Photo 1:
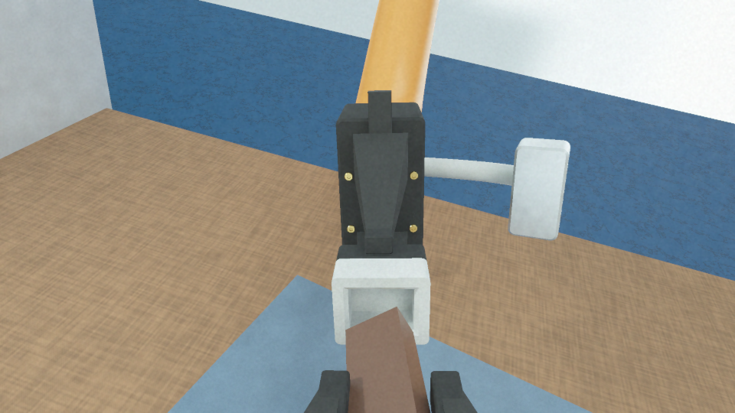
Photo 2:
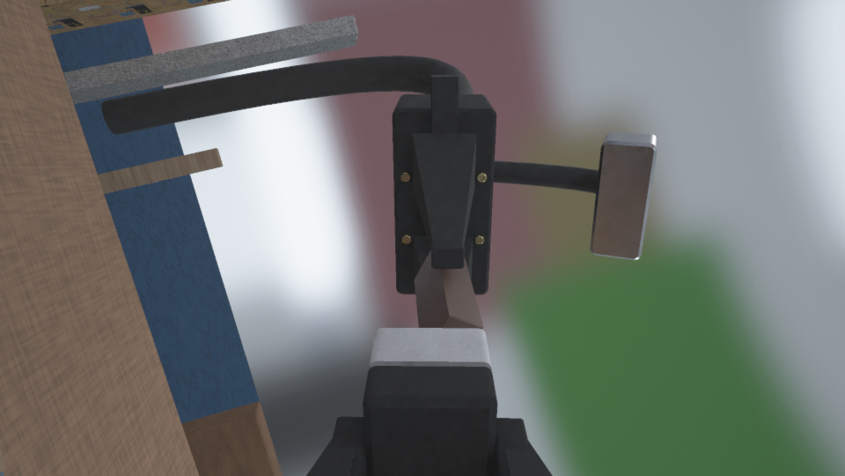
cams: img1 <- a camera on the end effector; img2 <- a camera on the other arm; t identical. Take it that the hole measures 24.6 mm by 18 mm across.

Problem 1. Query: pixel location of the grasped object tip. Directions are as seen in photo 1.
(379, 330)
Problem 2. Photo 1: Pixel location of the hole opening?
(381, 312)
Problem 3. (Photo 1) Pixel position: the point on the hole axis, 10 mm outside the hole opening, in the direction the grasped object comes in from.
(381, 328)
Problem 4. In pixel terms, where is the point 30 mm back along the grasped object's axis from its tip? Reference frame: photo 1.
(388, 405)
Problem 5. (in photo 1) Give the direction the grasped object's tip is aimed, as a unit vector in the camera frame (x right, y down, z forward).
[-0.06, -0.44, 0.90]
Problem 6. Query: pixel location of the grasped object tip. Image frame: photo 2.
(452, 344)
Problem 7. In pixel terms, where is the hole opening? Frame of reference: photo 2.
(430, 384)
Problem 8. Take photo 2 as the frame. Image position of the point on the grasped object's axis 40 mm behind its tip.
(440, 276)
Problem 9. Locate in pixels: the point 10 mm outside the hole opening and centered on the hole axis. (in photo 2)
(430, 362)
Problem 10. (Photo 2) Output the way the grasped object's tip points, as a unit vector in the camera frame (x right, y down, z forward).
[0.06, 0.46, -0.89]
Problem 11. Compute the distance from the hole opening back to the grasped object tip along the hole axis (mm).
20.4 mm
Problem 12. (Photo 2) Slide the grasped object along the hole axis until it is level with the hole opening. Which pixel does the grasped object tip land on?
(455, 385)
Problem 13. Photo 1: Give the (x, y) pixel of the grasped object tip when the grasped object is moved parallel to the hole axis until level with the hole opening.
(380, 296)
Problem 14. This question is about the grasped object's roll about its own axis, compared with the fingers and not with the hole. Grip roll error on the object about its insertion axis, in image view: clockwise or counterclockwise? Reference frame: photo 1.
counterclockwise
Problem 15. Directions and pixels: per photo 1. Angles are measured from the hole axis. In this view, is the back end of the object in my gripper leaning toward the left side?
No
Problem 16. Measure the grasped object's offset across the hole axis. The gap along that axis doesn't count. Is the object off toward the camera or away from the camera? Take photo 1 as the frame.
toward the camera
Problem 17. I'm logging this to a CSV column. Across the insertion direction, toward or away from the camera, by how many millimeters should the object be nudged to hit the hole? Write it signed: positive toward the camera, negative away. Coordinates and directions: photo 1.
-6.9
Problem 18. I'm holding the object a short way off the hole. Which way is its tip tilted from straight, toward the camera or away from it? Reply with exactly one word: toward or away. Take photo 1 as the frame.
toward
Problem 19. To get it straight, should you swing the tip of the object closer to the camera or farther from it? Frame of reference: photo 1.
farther
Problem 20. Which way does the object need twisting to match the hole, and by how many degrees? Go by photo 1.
Clockwise, 26°
